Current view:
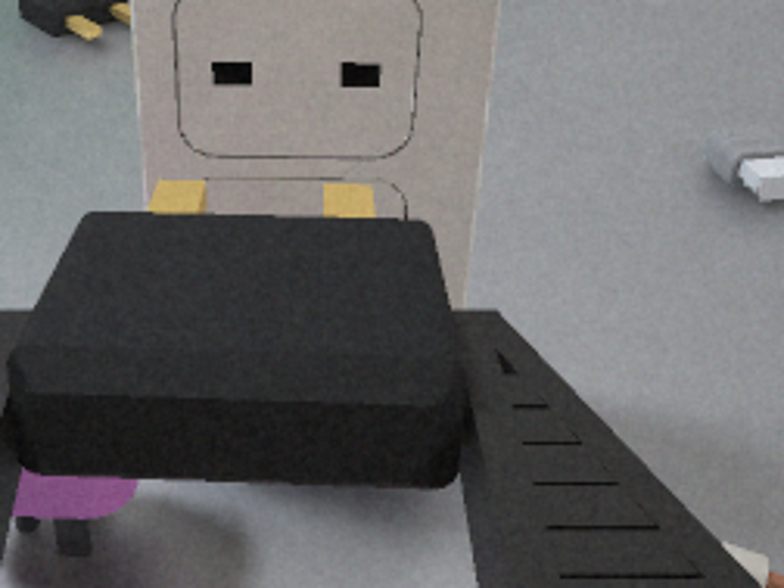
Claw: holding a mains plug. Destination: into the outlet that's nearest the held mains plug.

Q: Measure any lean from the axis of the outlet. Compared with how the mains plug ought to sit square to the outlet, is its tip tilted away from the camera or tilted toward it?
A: Away from the camera
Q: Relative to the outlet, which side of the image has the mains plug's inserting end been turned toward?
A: Right
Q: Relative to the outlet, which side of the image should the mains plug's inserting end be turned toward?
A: Left
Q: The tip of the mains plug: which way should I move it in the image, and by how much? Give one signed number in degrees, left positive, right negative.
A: 2°
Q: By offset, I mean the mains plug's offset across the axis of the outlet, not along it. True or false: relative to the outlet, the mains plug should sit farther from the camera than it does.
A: True
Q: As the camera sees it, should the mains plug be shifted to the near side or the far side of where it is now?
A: the far side
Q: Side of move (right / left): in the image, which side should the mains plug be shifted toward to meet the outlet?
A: Right
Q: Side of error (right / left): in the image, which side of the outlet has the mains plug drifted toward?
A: Left
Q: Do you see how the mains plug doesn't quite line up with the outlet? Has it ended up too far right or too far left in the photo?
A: It's ended up too far left.
